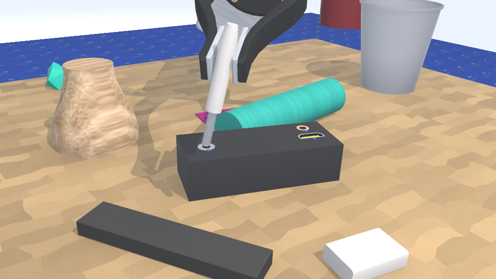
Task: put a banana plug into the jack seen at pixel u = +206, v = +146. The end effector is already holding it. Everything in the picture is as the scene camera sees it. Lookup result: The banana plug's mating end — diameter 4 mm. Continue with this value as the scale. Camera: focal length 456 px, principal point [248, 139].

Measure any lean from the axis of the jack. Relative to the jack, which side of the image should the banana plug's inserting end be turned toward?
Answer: Right

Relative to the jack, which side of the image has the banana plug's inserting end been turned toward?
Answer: Left

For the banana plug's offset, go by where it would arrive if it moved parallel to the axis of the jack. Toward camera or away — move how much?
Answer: 34.5 mm away from the camera.
